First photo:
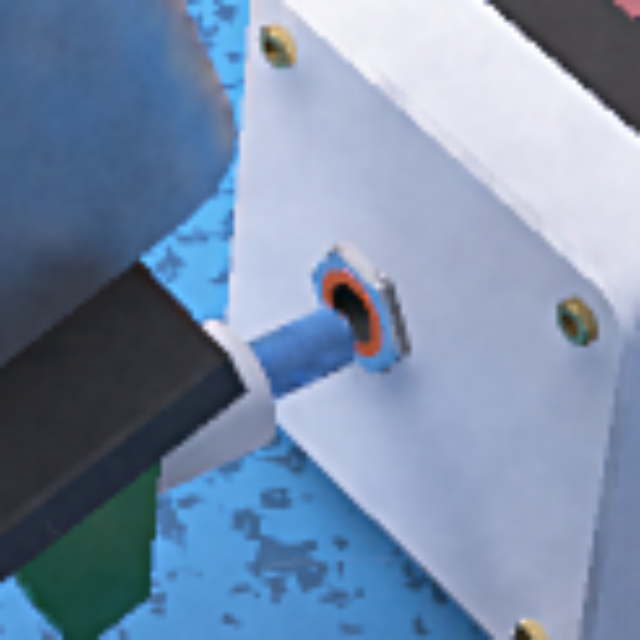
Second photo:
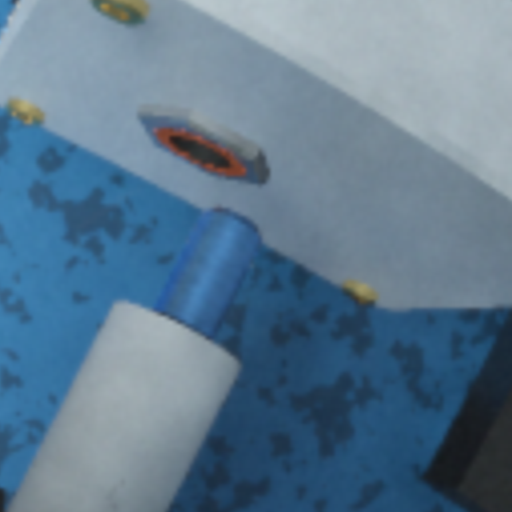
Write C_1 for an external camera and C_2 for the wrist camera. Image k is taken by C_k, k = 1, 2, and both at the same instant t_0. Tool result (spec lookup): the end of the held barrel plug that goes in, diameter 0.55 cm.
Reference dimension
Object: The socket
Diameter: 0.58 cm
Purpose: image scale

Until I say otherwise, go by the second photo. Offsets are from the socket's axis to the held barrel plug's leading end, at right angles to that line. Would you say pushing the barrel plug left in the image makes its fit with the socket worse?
No
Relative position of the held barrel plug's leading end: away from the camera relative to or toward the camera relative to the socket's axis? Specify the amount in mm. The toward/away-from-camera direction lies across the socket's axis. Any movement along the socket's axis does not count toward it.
toward, 2.7 mm
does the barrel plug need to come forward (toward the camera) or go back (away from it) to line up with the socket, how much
back, 2.7 mm
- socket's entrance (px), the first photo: [352, 312]
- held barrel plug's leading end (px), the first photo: [343, 333]
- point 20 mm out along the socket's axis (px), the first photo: [164, 407]
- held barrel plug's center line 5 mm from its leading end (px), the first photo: [294, 355]
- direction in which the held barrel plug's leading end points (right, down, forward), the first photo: [0.88, -0.38, 0.29]
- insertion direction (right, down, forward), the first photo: [0.87, -0.40, 0.30]
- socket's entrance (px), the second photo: [200, 152]
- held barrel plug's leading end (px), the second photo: [236, 218]
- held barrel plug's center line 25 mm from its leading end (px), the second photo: [98, 487]
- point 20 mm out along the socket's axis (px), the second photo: [101, 360]
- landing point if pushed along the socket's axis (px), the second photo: [259, 170]
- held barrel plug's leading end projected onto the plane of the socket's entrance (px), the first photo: [386, 311]
